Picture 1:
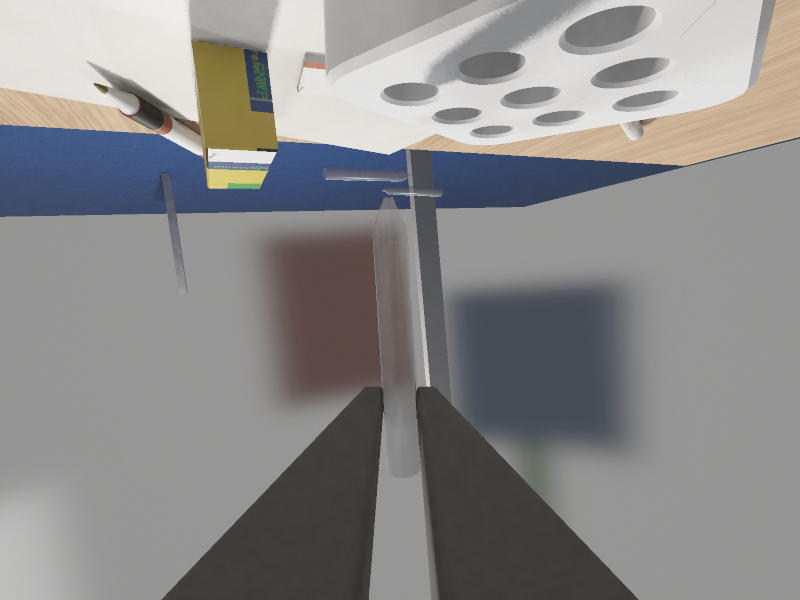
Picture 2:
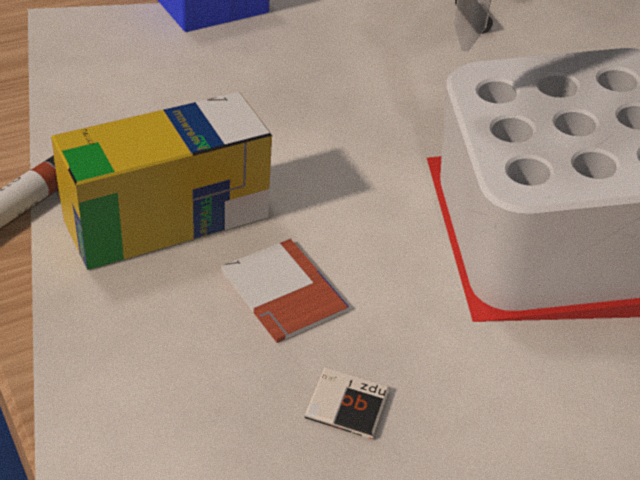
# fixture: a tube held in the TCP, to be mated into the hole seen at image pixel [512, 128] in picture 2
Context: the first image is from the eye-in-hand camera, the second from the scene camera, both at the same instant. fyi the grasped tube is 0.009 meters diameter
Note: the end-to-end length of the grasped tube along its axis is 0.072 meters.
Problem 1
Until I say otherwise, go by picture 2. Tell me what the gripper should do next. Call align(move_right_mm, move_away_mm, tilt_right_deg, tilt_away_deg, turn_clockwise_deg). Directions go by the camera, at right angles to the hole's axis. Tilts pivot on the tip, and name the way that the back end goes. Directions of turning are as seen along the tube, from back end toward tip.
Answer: align(15.4, -8.4, -5, -3, 0)
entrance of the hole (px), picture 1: (458, 116)
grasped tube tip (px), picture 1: (387, 197)
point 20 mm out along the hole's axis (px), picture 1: (456, 199)
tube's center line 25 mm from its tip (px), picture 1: (393, 296)
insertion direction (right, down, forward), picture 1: [0.00, -0.99, -0.17]
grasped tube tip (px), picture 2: (465, 49)
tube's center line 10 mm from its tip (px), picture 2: (471, 17)
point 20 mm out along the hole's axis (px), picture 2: (520, 69)
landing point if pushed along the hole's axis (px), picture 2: (461, 106)
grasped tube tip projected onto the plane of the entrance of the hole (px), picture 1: (387, 114)
